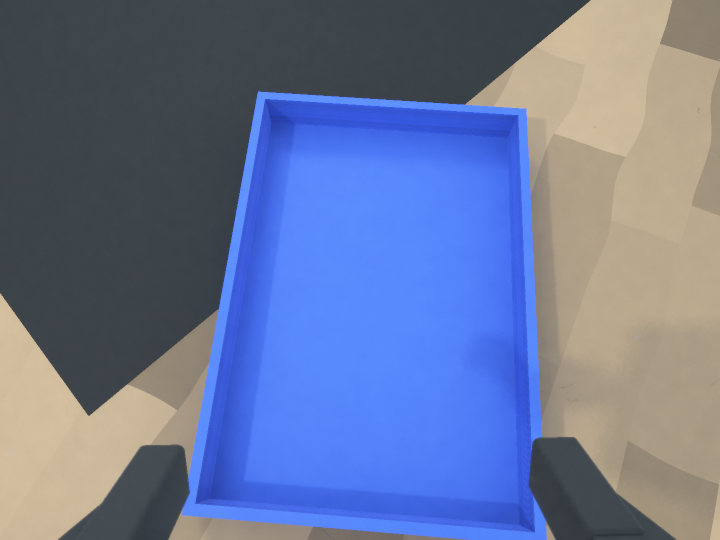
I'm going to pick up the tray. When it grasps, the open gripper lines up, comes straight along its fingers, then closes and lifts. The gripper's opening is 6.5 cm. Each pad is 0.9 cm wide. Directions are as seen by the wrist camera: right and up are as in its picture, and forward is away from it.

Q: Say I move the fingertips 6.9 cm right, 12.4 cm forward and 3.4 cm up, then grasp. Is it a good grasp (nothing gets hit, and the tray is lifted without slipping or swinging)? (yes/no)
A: yes
